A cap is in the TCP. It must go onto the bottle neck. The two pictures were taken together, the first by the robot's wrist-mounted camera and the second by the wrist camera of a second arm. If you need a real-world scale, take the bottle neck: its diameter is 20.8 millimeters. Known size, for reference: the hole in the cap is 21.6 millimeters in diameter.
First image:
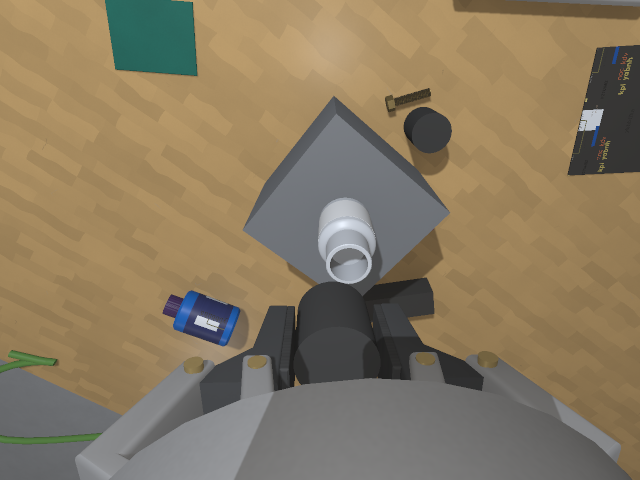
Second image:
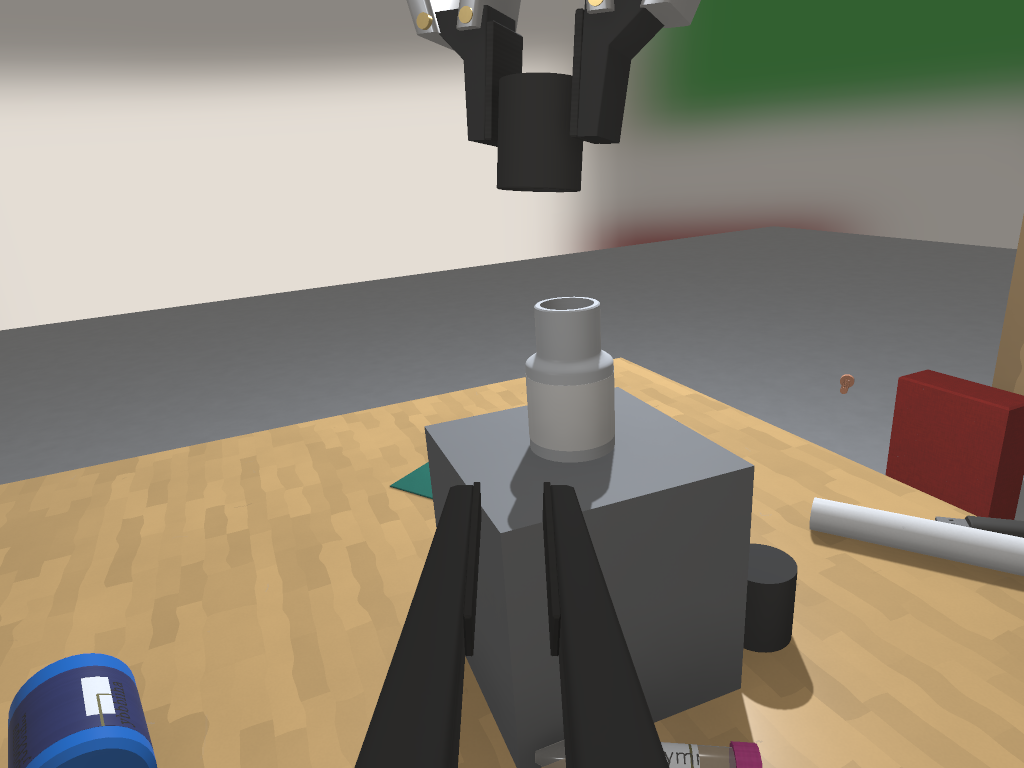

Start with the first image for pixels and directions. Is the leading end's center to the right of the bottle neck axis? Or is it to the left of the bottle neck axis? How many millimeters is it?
left, 7.9 mm
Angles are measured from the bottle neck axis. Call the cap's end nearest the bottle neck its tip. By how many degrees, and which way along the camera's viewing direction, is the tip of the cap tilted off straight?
7° away from the camera
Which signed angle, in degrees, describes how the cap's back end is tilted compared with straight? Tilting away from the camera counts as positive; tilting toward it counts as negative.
-7°
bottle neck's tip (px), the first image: (348, 264)
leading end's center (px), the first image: (332, 312)
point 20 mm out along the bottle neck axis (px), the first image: (351, 289)
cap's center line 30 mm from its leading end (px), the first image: (336, 364)
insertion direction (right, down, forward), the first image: [0.02, -0.44, 0.90]
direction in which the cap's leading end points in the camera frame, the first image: [-0.02, -0.32, 0.95]
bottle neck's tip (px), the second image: (566, 303)
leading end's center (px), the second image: (538, 190)
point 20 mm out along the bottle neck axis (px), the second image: (564, 239)
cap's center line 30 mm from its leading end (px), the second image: (542, 83)
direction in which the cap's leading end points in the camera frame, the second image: [-0.03, 0.97, 0.24]
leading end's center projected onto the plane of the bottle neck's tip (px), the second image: (544, 302)
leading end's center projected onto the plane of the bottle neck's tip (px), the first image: (331, 265)
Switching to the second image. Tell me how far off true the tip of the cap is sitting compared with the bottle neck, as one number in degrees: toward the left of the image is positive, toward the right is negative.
5°
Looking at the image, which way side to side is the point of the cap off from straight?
Left
